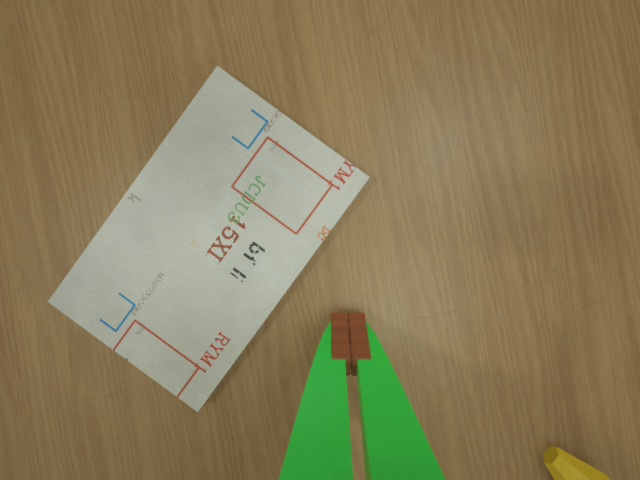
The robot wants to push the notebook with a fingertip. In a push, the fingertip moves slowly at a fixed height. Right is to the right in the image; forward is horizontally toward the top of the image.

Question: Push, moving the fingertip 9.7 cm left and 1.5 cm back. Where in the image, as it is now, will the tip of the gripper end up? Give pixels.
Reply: (144, 351)

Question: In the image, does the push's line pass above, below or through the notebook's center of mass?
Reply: Below it

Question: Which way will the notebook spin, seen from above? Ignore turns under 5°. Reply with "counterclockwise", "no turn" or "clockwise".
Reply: clockwise

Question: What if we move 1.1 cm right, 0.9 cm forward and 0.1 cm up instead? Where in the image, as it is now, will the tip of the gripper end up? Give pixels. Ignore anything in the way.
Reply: (370, 302)

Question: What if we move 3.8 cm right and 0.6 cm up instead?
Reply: (430, 323)
